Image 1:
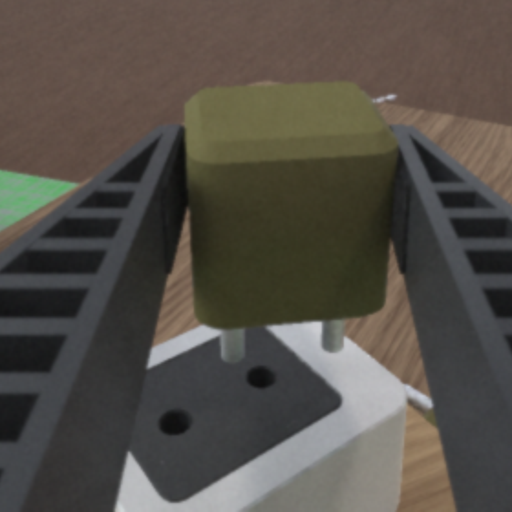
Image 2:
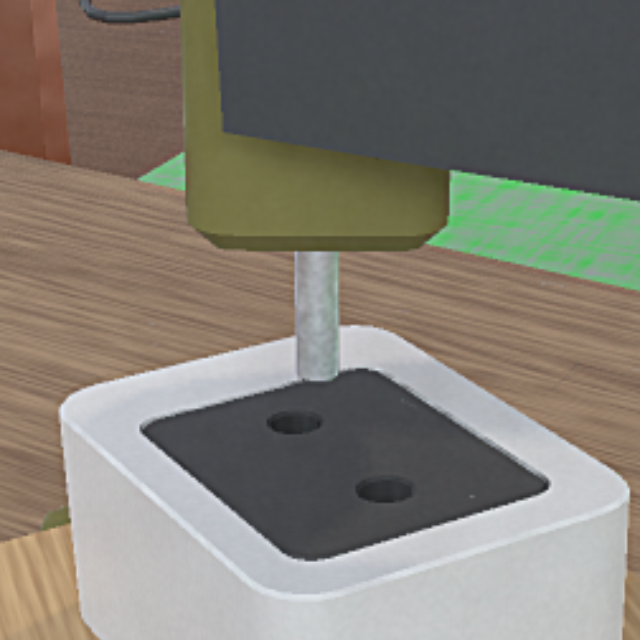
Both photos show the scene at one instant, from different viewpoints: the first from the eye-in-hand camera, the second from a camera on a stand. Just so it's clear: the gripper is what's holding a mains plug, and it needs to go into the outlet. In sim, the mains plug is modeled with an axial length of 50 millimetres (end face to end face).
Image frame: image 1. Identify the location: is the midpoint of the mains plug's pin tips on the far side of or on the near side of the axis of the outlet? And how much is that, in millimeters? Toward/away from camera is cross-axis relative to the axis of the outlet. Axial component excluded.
3.1 mm to the far side
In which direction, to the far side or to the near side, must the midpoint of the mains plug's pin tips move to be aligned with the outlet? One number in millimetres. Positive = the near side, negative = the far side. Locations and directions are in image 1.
+3.1
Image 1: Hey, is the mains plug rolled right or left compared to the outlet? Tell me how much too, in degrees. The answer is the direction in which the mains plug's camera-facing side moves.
28 degrees left
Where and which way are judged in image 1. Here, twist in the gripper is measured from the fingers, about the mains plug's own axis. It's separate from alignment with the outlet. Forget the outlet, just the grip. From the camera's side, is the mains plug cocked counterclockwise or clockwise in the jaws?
counterclockwise
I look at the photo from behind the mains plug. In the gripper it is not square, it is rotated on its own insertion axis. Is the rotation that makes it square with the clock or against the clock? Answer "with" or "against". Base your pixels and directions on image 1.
with
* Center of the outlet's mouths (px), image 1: x=220, y=398
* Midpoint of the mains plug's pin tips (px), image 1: x=283, y=351
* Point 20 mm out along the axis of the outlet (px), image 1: x=216, y=310
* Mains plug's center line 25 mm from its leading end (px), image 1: x=284, y=240
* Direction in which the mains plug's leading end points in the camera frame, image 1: [-0.01, 0.93, 0.38]
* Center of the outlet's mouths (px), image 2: x=338, y=454
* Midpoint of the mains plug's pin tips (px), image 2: x=315, y=341
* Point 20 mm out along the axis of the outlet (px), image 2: x=333, y=273
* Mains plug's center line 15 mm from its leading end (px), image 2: x=315, y=207
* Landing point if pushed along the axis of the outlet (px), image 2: x=317, y=406
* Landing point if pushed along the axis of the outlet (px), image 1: x=282, y=384
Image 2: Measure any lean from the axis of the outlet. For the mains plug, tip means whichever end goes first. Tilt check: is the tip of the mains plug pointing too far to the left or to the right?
left
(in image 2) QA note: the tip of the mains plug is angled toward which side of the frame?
Left
